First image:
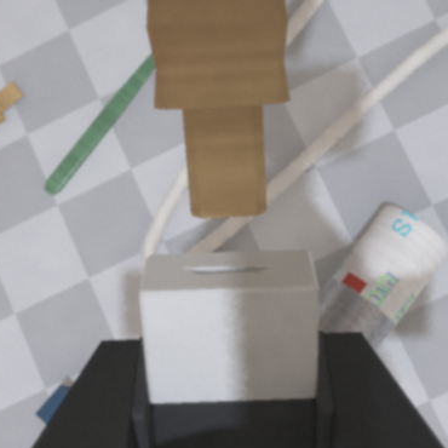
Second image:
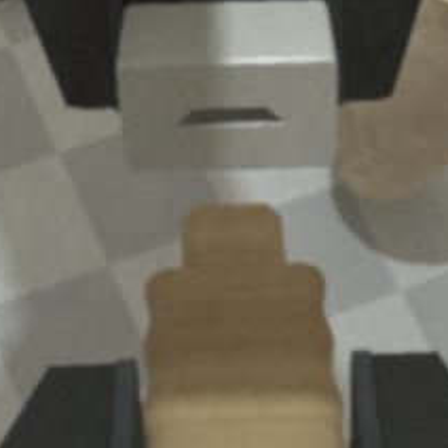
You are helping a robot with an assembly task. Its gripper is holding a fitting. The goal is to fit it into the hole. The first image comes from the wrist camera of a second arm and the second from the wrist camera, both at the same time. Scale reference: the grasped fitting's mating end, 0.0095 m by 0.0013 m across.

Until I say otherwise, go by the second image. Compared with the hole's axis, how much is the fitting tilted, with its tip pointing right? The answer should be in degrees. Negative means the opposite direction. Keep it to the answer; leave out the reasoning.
-1.4
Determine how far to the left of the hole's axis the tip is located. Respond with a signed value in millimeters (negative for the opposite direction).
0
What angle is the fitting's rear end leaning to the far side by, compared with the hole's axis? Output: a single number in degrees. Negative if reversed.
2.8
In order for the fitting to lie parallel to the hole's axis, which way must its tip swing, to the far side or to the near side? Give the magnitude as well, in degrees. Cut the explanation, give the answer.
2.8° to the far side
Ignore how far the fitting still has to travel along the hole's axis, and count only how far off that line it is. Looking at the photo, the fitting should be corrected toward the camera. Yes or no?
Yes
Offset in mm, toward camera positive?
-8 mm
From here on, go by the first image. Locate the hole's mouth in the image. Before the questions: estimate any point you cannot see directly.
(228, 269)
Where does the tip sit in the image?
(228, 215)
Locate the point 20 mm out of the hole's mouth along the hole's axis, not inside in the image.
(221, 96)
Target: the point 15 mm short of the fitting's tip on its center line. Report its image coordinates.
(221, 91)
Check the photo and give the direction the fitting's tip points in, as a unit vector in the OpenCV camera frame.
[0.05, 0.89, 0.45]
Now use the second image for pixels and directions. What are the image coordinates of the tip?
(230, 209)
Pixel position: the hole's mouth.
(229, 117)
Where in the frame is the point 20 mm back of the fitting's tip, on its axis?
(238, 332)
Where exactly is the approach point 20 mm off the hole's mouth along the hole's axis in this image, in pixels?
(230, 219)
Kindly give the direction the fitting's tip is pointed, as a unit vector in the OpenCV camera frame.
[-0.09, -0.61, 0.79]
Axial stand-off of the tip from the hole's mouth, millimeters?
4 mm
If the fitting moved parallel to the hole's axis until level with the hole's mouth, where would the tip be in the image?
(230, 191)
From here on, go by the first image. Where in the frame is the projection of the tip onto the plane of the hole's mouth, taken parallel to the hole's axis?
(229, 244)
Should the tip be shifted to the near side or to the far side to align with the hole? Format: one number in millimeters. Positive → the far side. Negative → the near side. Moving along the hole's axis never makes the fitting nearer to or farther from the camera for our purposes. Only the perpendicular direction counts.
-8
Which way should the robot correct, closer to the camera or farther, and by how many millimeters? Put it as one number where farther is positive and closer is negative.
-8 mm
